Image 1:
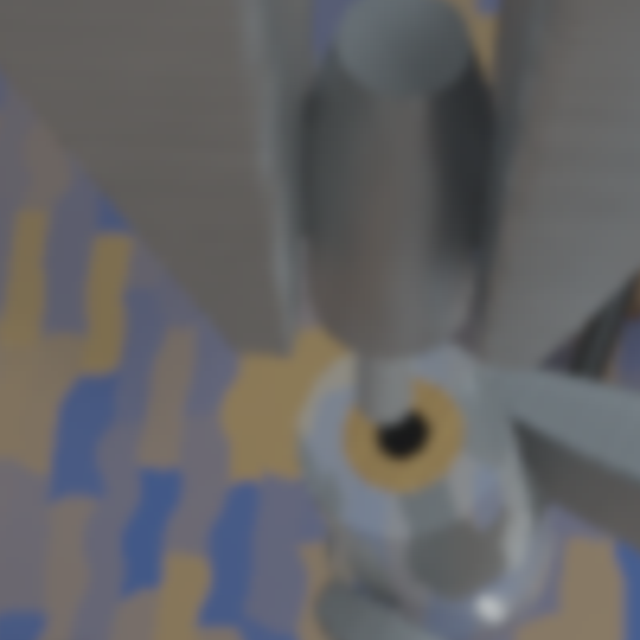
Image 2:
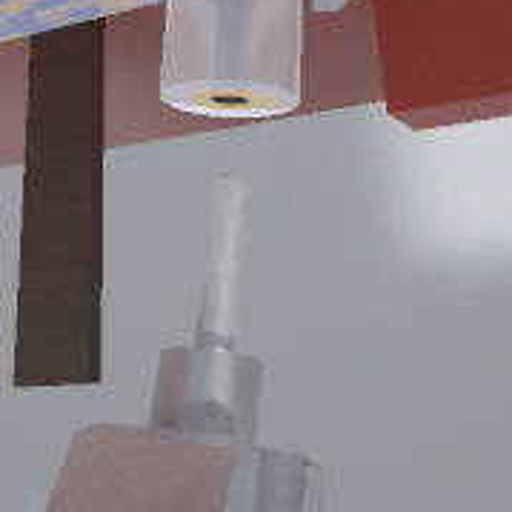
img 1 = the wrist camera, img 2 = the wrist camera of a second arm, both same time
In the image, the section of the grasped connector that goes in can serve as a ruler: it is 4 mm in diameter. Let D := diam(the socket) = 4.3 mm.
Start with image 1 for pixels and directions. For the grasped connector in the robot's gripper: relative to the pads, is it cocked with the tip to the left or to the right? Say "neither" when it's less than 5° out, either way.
neither
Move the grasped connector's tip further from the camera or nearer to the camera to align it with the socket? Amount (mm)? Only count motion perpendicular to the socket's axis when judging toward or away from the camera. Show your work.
Image 1: tip at (382, 401), socket at (402, 434)
Image 2: tip at (235, 178), socket at (229, 99)
Let g be the gap along the axis, d the offset away from image 1's camera, and s the offset to the right in image 1
s ≈ -0.5 mm
In image 1 it looks 2.6 mm out along the axis: 0.41 g + 0.91 d = 2.6
In image 2 it looks 8.5 mm out along the axis: 0.97 g + 0.2 d - 0.16 s = 8.5
Solving: g = 8.9 mm, d = -1.2 mm
Answer: 1.2 mm further
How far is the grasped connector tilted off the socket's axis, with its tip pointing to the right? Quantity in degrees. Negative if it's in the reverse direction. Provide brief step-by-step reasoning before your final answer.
Tip at (382, 401)
30 mm back along its center line: (395, 188)
If it were straight, that would be at (303, 183)
The difference has a component of 85.1 px to the right
At about 17.95 px/mm, that's 85.1 / 17.95 = 4.7 mm
Its tail end leans asin(4.7 / 30) = 9° that way, so its tip points to the left
Answer: -9
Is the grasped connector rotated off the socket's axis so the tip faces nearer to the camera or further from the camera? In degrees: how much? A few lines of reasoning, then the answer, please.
Tip at (382, 401)
30 mm back along its center line: (395, 188)
If it were straight, that would be at (303, 183)
The difference has a component of 31.1 px nearer to the camera
At about 15.21 px/mm, that's 31.1 / 15.21 = 2.0 mm
Its tail end leans asin(2.0 / 30) = 4° that way, so its tip points further from the camera
Answer: 4° further
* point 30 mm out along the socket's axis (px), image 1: (333, 241)
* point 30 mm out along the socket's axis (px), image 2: (214, 393)
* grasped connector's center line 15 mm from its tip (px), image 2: (216, 324)
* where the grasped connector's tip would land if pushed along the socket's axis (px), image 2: (239, 99)
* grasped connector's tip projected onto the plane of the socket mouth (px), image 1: (400, 449)
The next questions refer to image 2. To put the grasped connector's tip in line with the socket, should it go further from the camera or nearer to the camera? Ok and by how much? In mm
0.5 mm further
